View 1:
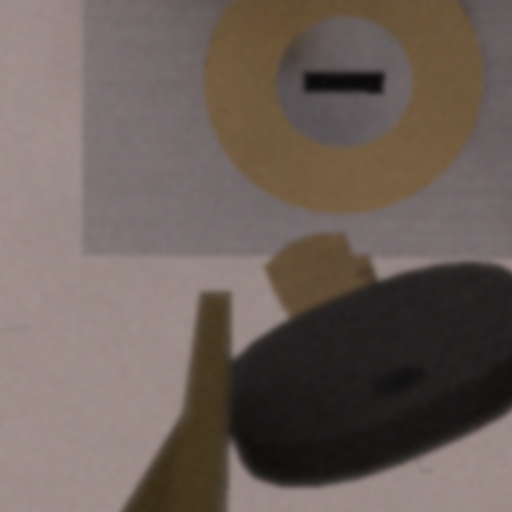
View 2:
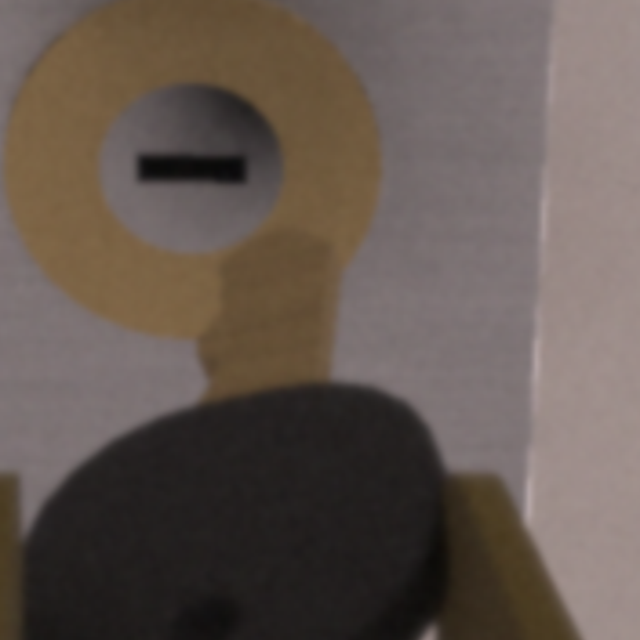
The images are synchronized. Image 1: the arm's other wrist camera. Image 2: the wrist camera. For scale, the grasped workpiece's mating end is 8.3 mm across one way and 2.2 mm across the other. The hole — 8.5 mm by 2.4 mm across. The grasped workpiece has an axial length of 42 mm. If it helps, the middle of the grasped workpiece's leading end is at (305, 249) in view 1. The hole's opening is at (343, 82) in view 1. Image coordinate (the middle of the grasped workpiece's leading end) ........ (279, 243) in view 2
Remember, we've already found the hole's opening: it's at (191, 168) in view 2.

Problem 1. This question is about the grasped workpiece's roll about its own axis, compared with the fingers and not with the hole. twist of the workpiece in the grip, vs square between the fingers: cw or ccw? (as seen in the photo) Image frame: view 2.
ccw

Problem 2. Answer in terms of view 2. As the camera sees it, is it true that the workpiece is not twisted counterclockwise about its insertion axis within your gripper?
No

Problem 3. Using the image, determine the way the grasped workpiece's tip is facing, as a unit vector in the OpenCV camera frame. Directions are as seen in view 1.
[-0.16, -0.03, 0.99]

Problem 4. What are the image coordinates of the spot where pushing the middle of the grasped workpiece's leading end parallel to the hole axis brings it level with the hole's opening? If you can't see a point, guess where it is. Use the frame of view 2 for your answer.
(261, 92)

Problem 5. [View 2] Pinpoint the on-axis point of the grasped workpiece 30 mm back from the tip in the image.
(229, 553)

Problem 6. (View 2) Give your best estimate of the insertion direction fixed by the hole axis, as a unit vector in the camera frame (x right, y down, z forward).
[0.05, -0.25, 0.97]

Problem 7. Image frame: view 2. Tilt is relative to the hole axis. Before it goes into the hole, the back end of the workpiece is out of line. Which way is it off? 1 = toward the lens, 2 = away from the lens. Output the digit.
2

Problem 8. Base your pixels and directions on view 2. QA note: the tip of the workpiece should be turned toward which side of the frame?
Left

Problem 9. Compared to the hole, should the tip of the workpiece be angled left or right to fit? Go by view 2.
Left.

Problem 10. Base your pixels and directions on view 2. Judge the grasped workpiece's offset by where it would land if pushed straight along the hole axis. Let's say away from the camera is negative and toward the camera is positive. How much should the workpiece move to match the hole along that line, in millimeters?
-5.9 mm

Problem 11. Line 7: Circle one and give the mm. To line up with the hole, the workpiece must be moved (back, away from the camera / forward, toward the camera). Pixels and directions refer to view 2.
Back, away from the camera, 5.9 mm

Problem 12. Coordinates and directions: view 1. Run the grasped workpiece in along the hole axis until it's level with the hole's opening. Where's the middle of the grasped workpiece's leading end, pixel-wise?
(291, 139)

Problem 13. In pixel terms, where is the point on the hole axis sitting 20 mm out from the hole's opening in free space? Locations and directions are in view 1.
(359, 152)

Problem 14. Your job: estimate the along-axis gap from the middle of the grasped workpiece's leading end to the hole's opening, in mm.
27.4 mm

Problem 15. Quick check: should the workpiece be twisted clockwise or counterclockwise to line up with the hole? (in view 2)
clockwise

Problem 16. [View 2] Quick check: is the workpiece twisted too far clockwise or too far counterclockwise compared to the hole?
counterclockwise

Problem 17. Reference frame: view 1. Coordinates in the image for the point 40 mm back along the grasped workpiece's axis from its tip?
(418, 418)

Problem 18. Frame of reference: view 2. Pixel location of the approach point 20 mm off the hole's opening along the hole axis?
(194, 281)

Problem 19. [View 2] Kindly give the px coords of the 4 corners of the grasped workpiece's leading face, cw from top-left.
(255, 233), (292, 225), (303, 252), (266, 261)

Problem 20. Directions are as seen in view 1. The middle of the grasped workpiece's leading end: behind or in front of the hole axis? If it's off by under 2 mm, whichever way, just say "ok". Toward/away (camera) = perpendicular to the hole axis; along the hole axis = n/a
behind

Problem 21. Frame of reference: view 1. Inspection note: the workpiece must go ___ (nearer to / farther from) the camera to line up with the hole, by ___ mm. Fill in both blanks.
Nearer to, 5.2 mm

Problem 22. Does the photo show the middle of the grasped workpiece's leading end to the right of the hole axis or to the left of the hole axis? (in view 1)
left

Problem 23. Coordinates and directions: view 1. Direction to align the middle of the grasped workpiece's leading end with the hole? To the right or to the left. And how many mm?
right, 6.4 mm
